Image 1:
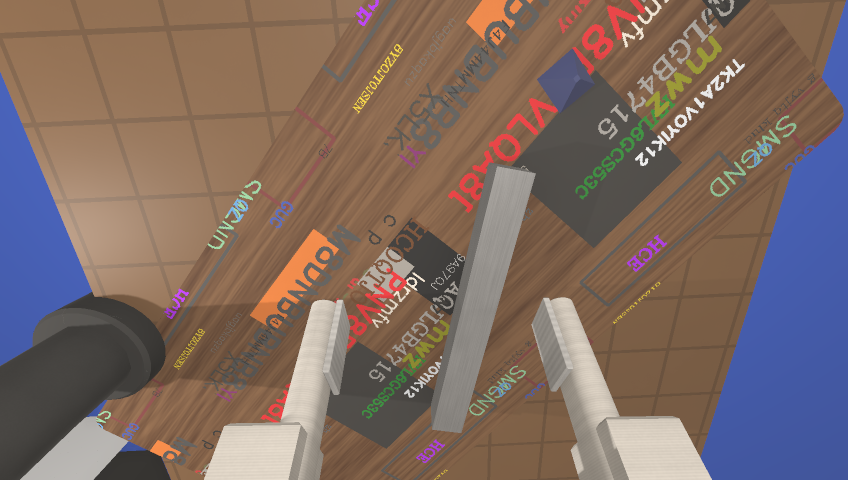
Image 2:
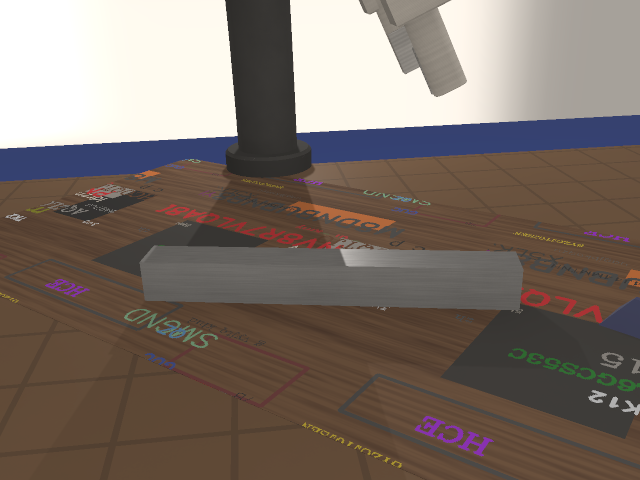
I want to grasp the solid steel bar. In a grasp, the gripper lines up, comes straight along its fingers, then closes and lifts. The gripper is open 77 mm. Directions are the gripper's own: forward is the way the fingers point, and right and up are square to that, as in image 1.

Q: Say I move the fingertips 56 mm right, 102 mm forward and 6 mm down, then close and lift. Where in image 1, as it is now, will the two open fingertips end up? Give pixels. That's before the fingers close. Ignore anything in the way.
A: [459, 181] and [578, 181]

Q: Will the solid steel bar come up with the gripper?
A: No

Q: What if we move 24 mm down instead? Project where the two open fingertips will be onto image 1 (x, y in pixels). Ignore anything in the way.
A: [355, 343] and [523, 341]

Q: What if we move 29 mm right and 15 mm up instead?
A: [420, 290] and [623, 288]
